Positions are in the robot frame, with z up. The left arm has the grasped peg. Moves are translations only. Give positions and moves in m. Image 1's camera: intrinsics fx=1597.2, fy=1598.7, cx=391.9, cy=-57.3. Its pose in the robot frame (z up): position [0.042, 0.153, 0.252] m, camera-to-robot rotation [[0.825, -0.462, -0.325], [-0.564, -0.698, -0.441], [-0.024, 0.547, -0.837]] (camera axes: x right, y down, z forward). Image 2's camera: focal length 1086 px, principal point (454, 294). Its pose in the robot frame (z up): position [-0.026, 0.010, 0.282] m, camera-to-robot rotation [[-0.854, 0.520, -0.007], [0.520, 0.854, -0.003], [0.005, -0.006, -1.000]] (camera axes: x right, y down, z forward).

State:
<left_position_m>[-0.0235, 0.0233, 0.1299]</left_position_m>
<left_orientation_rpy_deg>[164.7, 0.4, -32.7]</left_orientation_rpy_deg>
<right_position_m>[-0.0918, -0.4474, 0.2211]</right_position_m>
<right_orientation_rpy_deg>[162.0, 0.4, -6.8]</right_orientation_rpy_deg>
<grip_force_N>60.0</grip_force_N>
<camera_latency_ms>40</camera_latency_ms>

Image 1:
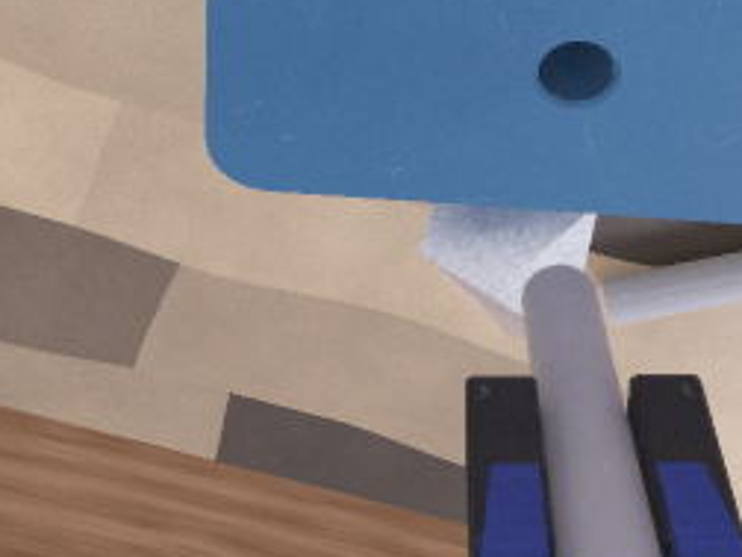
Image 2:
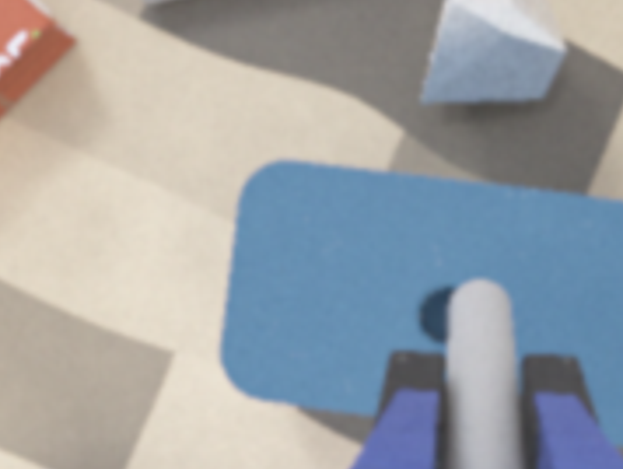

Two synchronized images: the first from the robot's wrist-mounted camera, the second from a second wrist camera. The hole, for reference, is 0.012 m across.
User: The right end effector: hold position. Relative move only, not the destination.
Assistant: [0.0000, 0.0000, 0.0000]
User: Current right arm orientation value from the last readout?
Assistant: [162.0, 0.4, -6.8]
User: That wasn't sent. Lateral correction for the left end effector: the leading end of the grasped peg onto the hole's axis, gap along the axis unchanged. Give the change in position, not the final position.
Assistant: [0.0058, -0.0013, 0.0000]
